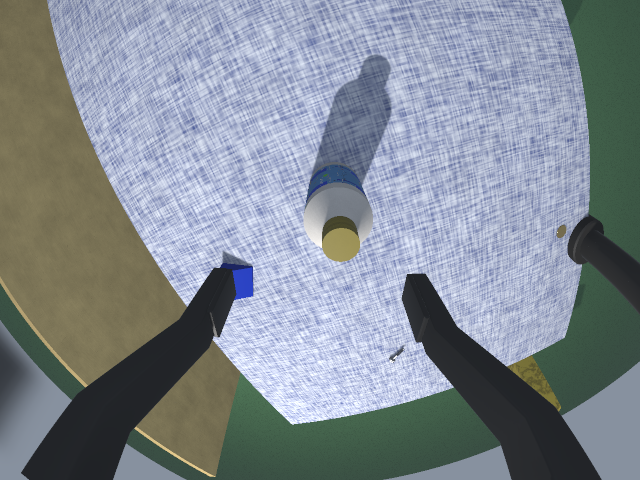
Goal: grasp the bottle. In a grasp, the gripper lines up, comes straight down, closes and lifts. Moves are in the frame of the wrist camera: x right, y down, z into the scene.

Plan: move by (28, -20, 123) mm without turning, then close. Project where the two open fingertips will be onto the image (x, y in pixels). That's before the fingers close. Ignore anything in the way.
(313, 235) and (393, 237)

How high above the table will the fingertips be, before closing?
127 mm

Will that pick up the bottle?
Yes
